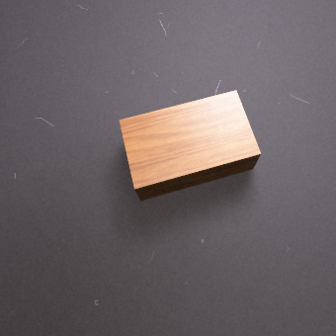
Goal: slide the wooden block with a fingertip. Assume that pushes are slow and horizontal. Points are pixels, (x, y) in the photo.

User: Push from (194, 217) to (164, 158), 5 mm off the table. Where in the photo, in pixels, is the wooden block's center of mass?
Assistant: (188, 145)

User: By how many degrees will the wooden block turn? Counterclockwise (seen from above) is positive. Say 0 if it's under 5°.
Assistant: -27
